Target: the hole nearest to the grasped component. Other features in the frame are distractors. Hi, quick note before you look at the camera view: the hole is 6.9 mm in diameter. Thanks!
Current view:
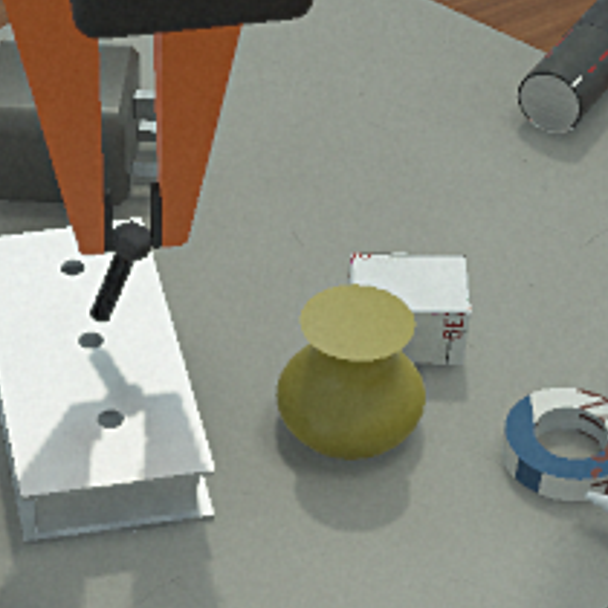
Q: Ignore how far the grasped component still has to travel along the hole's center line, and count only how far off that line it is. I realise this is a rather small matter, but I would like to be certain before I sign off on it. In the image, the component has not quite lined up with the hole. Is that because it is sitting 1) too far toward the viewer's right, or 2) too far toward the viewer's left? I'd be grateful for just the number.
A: 1
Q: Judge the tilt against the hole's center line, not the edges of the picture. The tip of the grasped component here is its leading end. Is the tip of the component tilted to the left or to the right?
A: The tip is tilted to the left.
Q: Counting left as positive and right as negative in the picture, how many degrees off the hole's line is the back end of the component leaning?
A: -20°
